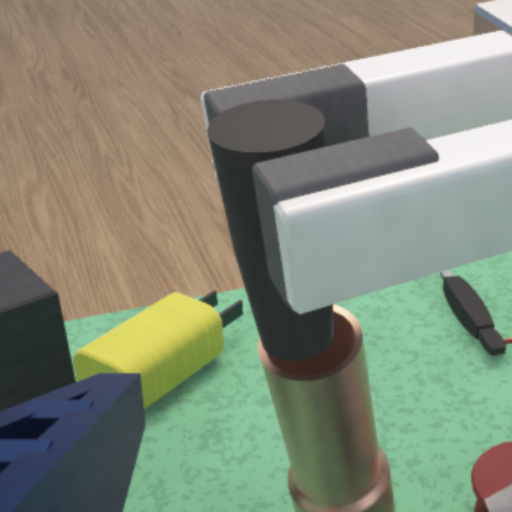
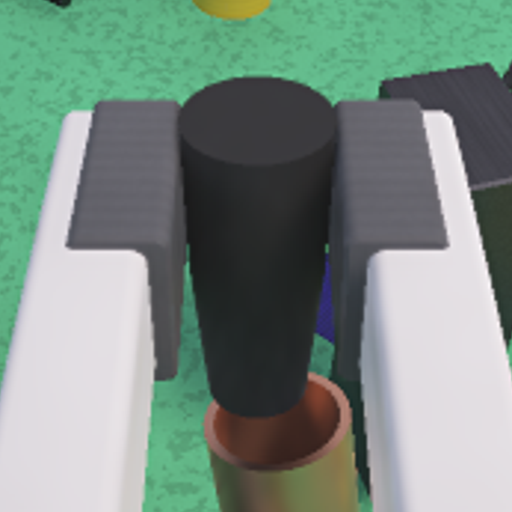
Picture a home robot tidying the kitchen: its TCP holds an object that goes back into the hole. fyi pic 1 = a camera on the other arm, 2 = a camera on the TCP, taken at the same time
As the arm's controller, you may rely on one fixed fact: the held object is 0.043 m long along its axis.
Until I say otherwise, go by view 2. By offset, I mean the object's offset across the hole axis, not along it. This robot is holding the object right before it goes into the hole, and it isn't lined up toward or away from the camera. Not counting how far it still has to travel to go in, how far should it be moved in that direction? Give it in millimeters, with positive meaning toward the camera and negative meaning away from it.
+3 mm
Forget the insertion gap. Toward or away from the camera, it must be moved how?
Toward the camera
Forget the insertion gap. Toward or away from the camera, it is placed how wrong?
Too far away from the camera
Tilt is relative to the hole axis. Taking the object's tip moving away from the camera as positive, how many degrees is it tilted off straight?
5°
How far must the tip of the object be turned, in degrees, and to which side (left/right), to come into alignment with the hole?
6 degrees, right
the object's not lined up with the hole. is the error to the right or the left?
to the left
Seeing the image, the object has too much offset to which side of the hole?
The left
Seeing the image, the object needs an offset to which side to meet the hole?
The right
